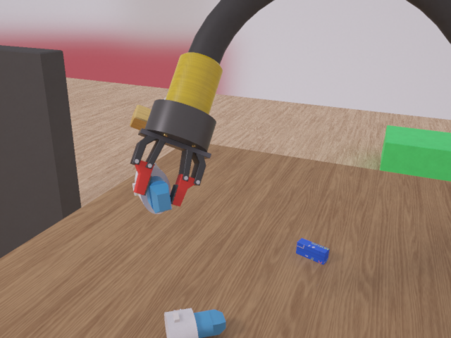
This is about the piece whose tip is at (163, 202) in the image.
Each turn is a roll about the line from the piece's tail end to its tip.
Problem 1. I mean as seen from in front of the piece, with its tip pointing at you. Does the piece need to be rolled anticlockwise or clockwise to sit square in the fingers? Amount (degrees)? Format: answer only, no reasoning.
29° clockwise
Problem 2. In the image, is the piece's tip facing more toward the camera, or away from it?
toward
